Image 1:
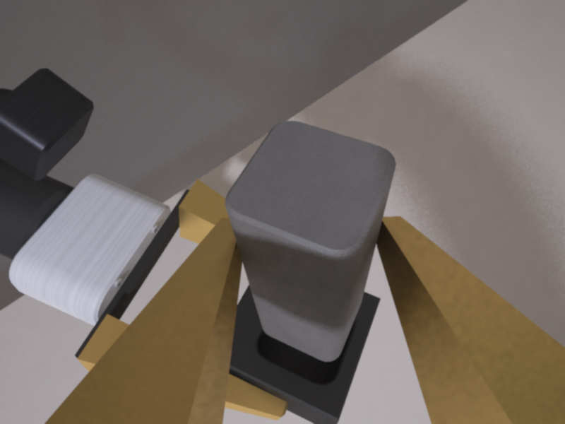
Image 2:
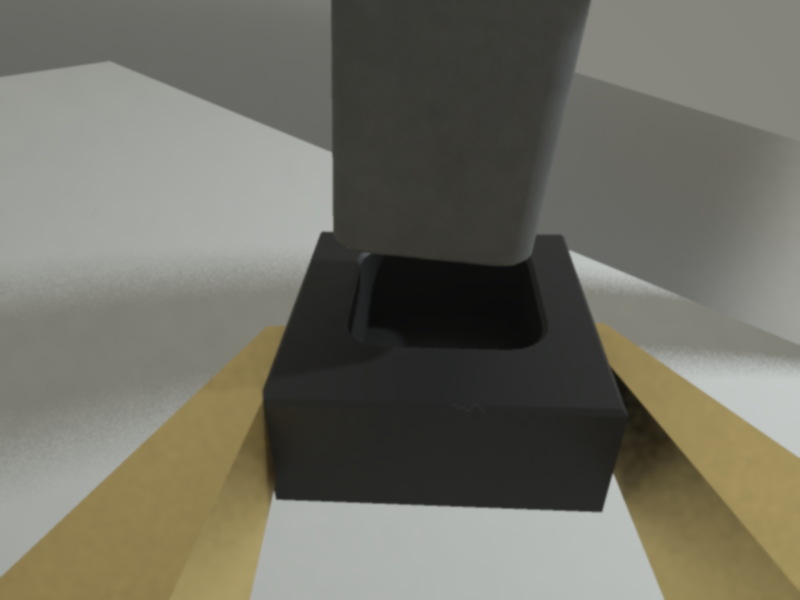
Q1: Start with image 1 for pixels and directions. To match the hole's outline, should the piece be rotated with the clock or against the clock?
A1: against
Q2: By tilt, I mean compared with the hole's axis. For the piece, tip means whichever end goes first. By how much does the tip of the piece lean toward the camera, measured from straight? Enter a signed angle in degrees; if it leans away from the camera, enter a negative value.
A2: -4°
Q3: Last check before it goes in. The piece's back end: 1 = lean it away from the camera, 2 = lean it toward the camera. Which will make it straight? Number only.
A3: 1
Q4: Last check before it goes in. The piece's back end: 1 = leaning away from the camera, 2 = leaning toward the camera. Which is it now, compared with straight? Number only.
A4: 2
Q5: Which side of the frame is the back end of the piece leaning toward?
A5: Left
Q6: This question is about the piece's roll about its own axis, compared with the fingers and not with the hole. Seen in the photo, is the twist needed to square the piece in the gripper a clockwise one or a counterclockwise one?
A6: It's a counterclockwise twist.
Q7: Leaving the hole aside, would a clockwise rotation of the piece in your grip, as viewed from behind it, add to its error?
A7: Yes
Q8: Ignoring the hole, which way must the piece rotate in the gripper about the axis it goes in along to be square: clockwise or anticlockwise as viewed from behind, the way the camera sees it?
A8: anticlockwise
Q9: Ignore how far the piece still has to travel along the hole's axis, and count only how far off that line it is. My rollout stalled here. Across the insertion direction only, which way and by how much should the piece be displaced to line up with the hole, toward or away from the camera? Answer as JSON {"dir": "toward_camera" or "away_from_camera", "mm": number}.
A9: {"dir": "toward_camera", "mm": 2.6}
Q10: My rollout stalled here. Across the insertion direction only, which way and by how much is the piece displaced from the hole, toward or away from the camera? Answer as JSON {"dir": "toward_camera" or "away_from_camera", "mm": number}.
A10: {"dir": "away_from_camera", "mm": 2.6}
